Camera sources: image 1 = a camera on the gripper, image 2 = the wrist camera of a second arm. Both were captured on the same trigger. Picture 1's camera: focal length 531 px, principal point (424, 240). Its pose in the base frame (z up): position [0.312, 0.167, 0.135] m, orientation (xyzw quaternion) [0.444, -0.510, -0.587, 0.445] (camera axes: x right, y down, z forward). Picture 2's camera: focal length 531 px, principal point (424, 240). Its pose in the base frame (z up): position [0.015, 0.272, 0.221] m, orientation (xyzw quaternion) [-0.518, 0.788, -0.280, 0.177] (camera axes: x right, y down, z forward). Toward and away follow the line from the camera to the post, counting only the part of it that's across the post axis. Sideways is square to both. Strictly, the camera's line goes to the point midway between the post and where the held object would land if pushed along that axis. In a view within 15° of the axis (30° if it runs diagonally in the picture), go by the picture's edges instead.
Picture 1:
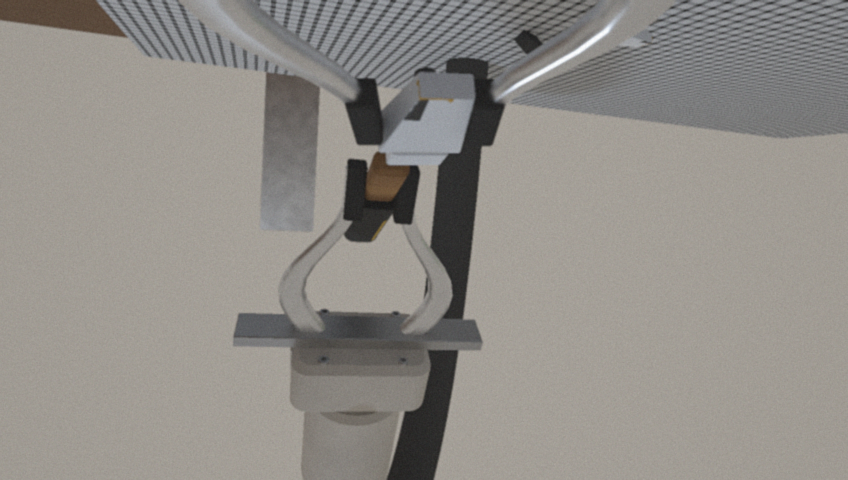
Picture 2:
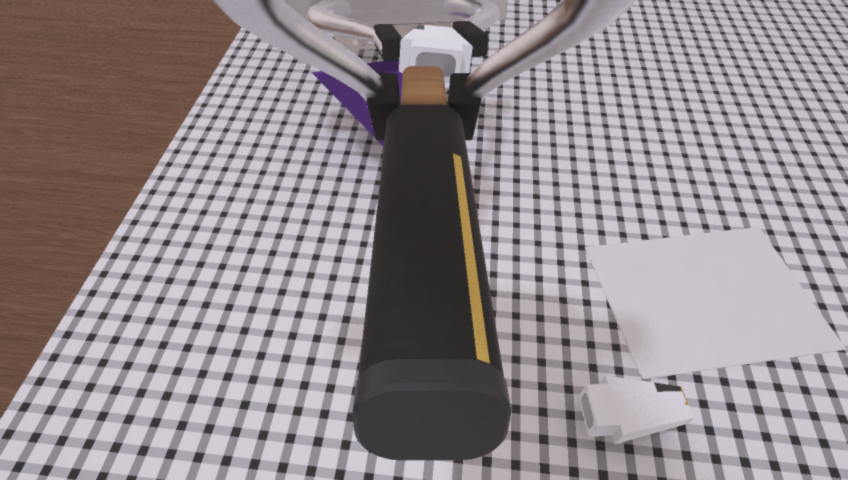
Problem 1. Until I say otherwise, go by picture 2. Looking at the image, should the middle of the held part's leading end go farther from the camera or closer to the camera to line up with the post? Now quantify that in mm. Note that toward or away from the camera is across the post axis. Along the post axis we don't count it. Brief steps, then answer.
Picture 2: leading end at (435, 67), post at (423, 78)
Picture 1: leading end at (412, 144), post at (392, 162)
Let g be the gap along the axis, d the offset away from picture 2's camera, and s the offset to the right in picture 2
s ≈ 4.1 mm
In picture 2 it looks 3.2 mm out along the axis: 0.34 g - 0.94 d + 0.03 s = 3.2
In picture 1 it looks 7.6 mm out along the axis: 0.33 g + 0.89 d + 0.31 s = 7.6
Solving: g = 14.2 mm, d = 1.9 mm
=> closer, 1.9 mm
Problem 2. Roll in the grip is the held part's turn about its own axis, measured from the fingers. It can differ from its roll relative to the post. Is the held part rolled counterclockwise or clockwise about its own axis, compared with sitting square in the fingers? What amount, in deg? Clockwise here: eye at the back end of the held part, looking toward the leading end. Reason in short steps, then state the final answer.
Across its leading end, its midline runs from (409, 65) to (460, 70)
Square in the fingers, that would run from (409, 67) to (461, 68)
So it's rolled about 4° counterclockwise
=> counterclockwise, 4 degrees
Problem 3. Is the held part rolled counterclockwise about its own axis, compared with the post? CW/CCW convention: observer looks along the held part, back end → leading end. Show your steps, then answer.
Across its leading end, its midline runs from (409, 65) to (460, 70)
Matched to the post, that would run from (409, 67) to (461, 68)
So it's rolled about 5° counterclockwise
=> yes
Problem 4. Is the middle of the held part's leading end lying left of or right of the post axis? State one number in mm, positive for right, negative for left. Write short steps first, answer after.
Leading end at (435, 67), post at (423, 78)
Gap along the axis ≈ 14.3 mm
Pushed straight on, it lands at (436, 83)
Its miss has a component of 13.3 px right
Scale that way ≈ 3.28 px/mm
Offset = 13.3 / 3.28 = 4.1 mm
=> 4.1
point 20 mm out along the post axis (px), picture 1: (401, 141)
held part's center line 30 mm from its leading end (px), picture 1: (436, 103)
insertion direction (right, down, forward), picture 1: [-0.20, 0.16, 0.97]
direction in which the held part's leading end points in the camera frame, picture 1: [-0.22, 0.17, 0.96]
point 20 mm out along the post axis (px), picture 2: (422, 57)
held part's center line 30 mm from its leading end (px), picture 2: (434, 41)
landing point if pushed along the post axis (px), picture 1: (404, 158)
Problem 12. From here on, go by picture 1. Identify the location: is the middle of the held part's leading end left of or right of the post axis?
right
